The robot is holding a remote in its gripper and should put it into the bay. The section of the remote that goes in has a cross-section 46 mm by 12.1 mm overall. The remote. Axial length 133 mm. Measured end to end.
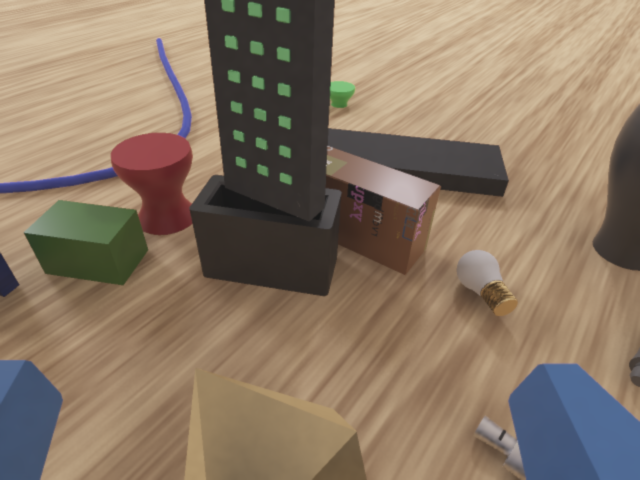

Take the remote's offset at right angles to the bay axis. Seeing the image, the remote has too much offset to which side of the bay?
The right
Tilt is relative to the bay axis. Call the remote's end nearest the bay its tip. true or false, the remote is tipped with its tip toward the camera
true
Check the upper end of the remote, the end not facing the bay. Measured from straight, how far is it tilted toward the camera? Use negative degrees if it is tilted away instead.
-2°
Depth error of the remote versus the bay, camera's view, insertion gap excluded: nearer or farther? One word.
nearer
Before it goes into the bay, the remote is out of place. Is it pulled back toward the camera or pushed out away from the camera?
Pulled back
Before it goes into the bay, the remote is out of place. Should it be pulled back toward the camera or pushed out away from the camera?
Pushed out
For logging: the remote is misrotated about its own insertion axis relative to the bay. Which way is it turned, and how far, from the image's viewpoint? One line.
clockwise 21 degrees
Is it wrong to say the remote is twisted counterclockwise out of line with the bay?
Yes
